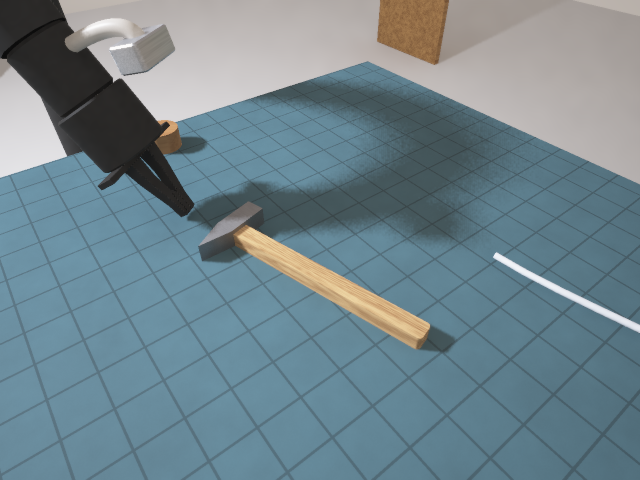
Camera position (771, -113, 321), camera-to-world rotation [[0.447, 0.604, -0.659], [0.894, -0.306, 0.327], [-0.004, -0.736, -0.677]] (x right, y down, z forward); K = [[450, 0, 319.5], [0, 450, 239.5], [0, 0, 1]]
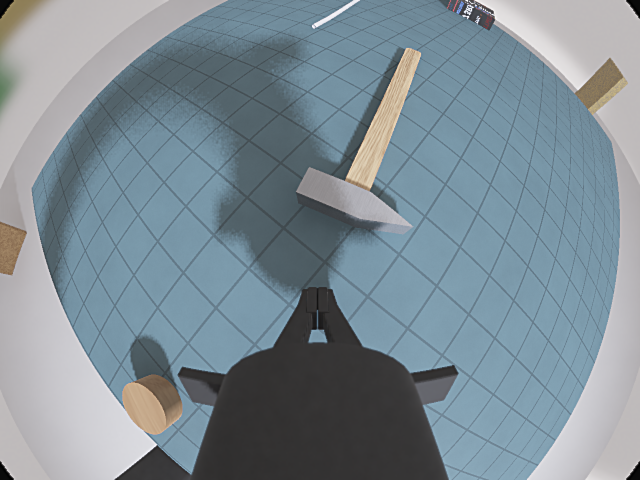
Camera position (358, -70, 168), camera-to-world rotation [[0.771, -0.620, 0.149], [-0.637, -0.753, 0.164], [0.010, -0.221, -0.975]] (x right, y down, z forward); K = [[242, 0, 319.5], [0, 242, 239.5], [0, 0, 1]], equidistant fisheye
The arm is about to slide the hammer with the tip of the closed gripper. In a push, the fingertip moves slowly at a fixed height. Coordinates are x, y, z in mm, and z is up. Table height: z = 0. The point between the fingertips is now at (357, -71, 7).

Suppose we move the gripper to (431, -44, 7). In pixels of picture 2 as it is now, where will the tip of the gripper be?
(372, 200)

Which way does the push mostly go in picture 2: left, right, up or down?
up

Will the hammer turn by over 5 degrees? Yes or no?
Yes

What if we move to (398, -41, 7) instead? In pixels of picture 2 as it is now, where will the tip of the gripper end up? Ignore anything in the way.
(336, 223)
